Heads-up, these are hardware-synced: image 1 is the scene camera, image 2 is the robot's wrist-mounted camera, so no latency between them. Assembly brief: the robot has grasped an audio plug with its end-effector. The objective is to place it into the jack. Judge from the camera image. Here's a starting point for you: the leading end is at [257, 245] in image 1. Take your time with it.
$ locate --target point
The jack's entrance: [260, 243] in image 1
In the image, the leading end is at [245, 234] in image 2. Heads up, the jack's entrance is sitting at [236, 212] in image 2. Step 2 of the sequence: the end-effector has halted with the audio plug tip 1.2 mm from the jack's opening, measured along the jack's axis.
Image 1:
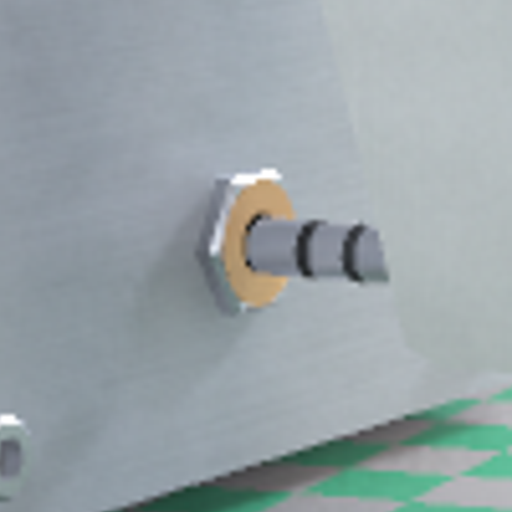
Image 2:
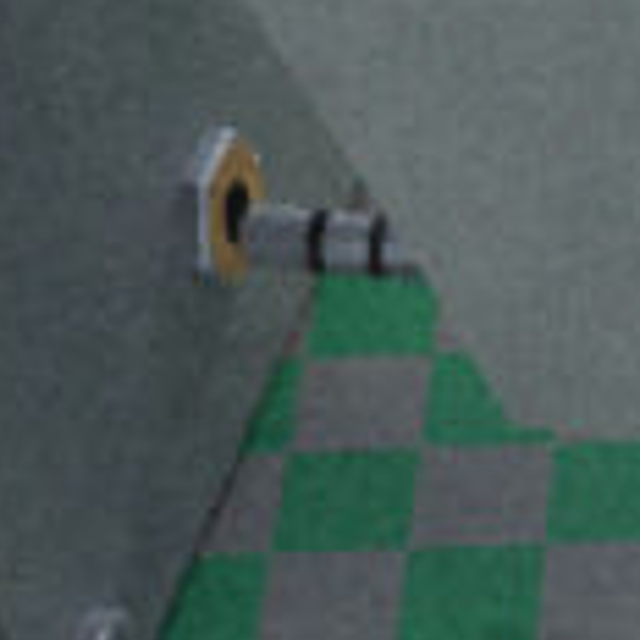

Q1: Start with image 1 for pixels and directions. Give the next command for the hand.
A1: Move the audio plug 1.9 mm away from the camera. Then push it straight in.
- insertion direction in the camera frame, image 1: [-0.79, -0.21, 0.58]
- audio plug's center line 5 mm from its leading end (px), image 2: [330, 242]
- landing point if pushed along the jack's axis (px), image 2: [224, 232]
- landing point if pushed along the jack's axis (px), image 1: [242, 244]
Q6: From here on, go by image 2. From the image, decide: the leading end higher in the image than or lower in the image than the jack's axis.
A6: lower
